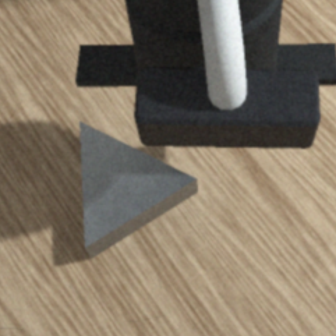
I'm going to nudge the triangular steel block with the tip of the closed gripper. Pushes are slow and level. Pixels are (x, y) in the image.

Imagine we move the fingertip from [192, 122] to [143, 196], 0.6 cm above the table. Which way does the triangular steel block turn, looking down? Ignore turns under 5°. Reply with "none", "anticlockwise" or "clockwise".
clockwise
